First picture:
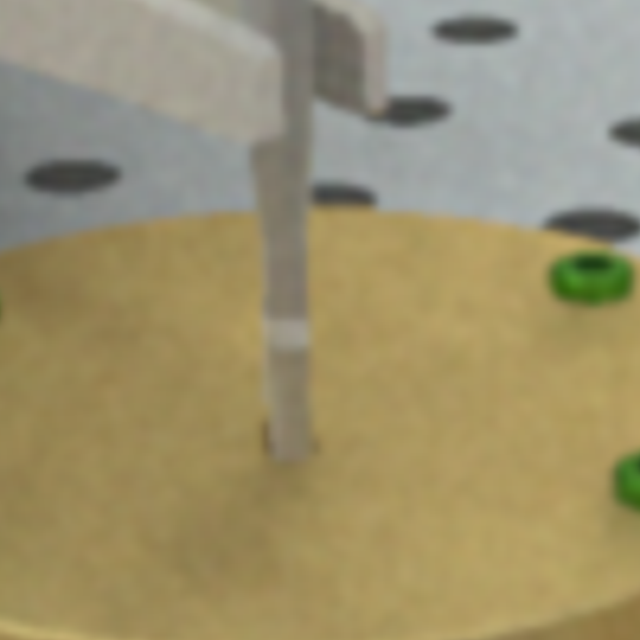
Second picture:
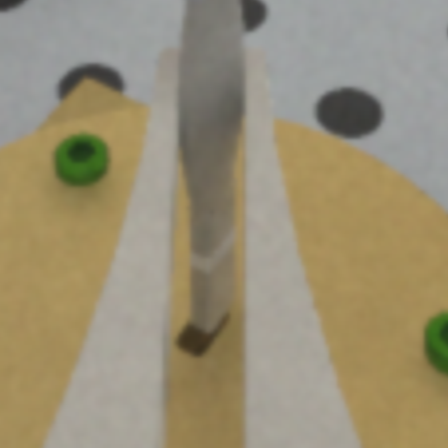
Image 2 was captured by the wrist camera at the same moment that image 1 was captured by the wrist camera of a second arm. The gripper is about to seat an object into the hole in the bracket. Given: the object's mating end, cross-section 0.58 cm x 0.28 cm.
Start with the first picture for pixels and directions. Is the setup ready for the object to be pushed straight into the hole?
Not yet. Shift the object 2.2 mm away from the camera. Then guide it straight in.
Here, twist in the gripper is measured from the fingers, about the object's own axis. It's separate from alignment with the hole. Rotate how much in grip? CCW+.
+30°
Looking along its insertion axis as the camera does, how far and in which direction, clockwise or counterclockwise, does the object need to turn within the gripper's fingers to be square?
It needs to turn 30° counterclockwise in the fingers.
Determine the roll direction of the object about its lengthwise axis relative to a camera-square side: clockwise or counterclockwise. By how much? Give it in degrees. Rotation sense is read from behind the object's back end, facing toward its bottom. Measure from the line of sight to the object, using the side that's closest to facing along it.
Hard to tell from this view: probably between 20 degrees clockwise and 16 degrees counterclockwise. I'd look again from closer, or from another side.
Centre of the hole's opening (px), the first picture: x=288, y=437
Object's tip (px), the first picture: x=290, y=443
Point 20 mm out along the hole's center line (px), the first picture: x=279, y=162
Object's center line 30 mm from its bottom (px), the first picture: x=275, y=17
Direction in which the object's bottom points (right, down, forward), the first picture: [0.01, 0.86, 0.52]
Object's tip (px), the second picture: x=213, y=309
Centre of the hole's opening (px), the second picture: x=202, y=329
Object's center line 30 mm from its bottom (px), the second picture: x=211, y=82
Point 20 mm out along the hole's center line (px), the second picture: x=201, y=179
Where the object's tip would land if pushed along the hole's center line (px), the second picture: x=213, y=313
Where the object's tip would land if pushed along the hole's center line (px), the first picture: x=291, y=451
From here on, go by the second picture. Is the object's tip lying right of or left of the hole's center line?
Right
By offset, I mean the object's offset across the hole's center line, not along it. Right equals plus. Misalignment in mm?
1.1 mm
